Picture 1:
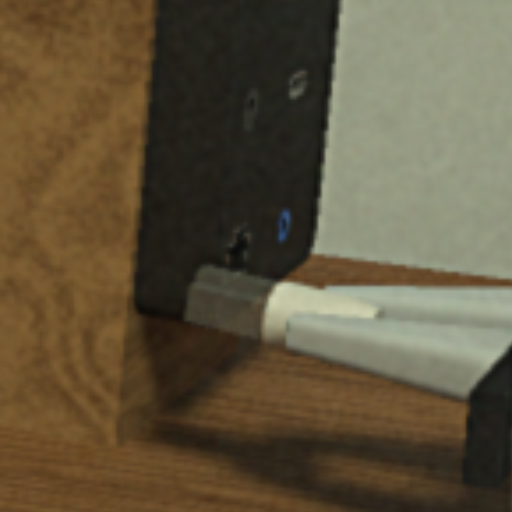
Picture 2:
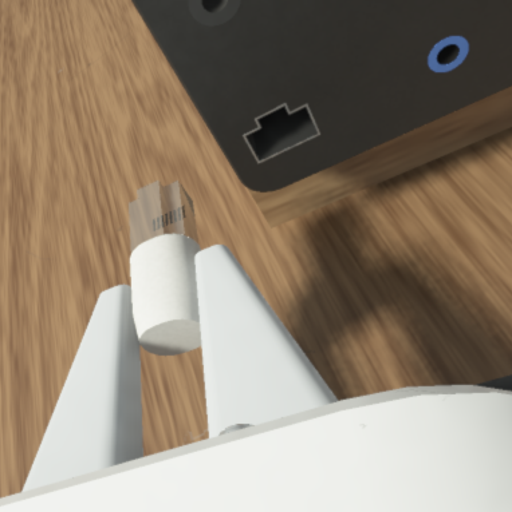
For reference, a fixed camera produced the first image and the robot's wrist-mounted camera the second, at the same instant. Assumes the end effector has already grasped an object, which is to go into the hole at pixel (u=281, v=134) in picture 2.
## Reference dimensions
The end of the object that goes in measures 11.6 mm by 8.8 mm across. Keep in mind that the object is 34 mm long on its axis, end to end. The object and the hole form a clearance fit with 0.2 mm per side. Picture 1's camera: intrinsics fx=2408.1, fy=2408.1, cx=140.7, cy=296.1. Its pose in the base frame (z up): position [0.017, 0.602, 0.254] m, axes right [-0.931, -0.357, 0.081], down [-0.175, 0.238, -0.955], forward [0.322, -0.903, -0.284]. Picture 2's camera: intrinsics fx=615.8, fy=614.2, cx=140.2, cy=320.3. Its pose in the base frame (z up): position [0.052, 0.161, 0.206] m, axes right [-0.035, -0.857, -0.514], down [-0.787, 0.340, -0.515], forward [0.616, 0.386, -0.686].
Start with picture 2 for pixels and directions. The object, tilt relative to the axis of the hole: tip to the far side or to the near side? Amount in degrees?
Near side, 2.9°
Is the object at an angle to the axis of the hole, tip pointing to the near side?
Yes
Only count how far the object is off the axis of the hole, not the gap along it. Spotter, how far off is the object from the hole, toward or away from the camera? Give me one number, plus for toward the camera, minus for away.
-8.6 mm
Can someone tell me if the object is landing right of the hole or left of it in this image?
It's landing left of it.
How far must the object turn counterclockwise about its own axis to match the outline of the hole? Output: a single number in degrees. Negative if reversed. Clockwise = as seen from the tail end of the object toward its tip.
0.8
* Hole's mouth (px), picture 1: [236, 258]
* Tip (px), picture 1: [197, 296]
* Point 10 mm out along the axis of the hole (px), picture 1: [285, 267]
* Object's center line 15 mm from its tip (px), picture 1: [273, 314]
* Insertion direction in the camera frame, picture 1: [-0.93, -0.17, 0.32]
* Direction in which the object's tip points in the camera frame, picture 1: [-0.92, -0.22, 0.32]
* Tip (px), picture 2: [160, 201]
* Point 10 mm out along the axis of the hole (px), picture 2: [291, 167]
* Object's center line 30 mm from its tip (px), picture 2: [171, 318]
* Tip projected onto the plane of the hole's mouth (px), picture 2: [160, 196]
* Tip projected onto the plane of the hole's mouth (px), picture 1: [188, 294]
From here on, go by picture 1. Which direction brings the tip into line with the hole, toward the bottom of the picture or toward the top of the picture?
Up
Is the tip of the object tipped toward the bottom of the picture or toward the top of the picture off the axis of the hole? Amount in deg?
Up, 2.9°
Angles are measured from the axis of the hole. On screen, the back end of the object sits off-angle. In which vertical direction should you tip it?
Up
